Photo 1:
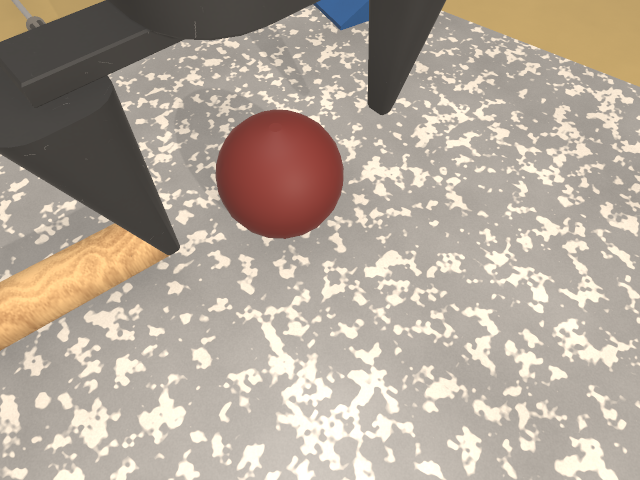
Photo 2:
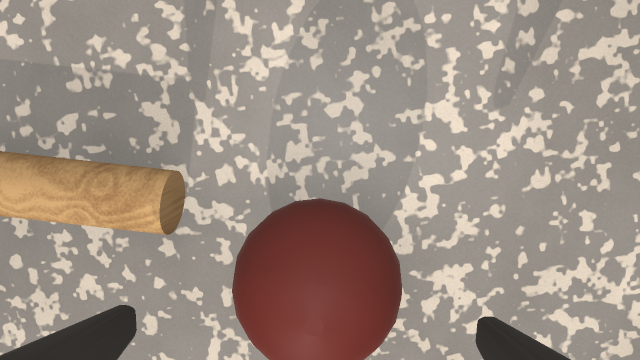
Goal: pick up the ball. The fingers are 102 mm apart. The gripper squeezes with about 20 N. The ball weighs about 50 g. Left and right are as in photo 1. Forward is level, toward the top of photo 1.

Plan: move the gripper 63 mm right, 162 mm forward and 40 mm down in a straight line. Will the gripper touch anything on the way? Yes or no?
Yes
